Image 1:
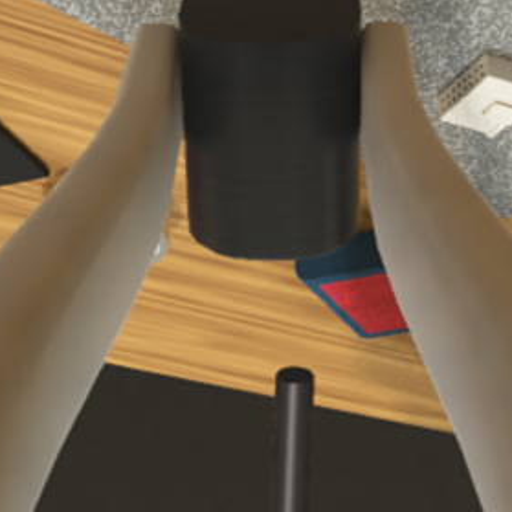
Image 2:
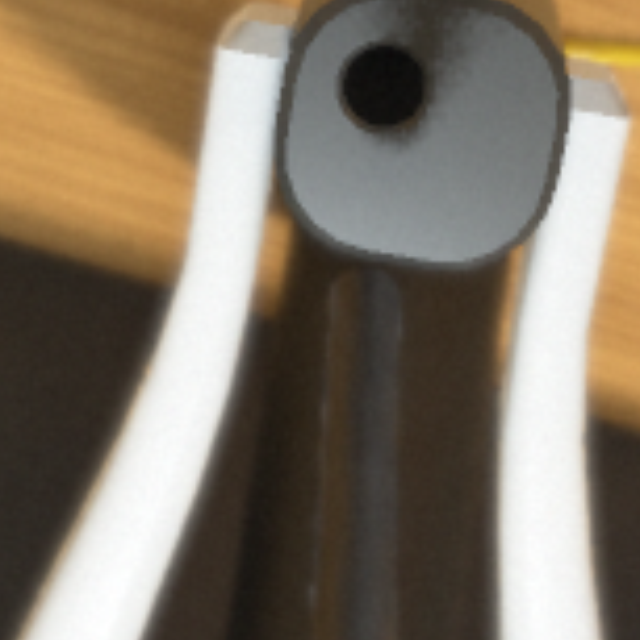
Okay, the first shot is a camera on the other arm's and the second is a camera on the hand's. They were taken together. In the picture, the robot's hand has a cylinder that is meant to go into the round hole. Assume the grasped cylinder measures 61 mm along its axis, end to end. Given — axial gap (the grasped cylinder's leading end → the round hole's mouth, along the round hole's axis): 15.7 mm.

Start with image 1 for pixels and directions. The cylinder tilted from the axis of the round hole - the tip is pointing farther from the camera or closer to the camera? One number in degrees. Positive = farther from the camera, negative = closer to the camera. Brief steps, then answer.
Tip at (295, 373)
10 mm back along its center line: (291, 459)
If it were straight, that would be at (296, 446)
The difference has a component of 15.9 px closer to the camera
At about 6.19 px/mm, that's 15.9 / 6.19 = 2.6 mm
Its rear end leans asin(2.6 / 10) = 15° that way, so its tip points farther from the camera
Answer: +15
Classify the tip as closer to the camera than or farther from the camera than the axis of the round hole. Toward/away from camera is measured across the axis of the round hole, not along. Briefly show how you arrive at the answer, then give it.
Image 1: tip at (295, 373), round hole at (300, 206)
Image 2: tip at (365, 295), round hole at (384, 88)
Let g be the gap along the axis, d the offset away from image 1's camera, and s the offset to the right in image 1
s ≈ -0.9 mm
In image 1 it looks 18.3 mm out along the axis: 0.86 g - 0.51 d = 18.3
In image 2 it looks 12.8 mm out along the axis: 0.22 g - 0.97 d - 0.07 s = 12.8
Solving: g = 15.6 mm, d = -9.6 mm
Answer: Closer
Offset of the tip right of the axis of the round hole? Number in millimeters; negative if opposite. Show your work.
Tip at (295, 373), round hole at (300, 206)
Gap along the axis ≈ 15.7 mm
Pushed straight in, it lands at (293, 251)
Its miss has a component of 7.7 px left
Scale that way ≈ 8.97 px/mm
Offset = 7.7 / 8.97 = 0.9 mm
Answer: -0.9
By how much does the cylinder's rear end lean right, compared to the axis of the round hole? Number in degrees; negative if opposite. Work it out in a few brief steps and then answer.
Tip at (295, 373)
10 mm back along its center line: (291, 459)
If it were straight, that would be at (296, 446)
The difference has a component of 4.6 px left
At about 8.8 px/mm, that's 4.6 / 8.8 = 0.5 mm
Its rear end leans asin(0.5 / 10) = 3° that way, so its tip points right
Answer: -3
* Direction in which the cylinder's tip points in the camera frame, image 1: [0.04, -1.00, -0.07]
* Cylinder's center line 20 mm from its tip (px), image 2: (358, 484)
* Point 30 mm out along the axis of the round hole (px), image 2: (371, 207)
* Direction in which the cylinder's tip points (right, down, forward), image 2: [0.00, -0.62, 0.79]
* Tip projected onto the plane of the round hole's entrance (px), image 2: (372, 227)
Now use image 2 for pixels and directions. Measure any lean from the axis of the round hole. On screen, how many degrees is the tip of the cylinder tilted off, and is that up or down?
15°, up
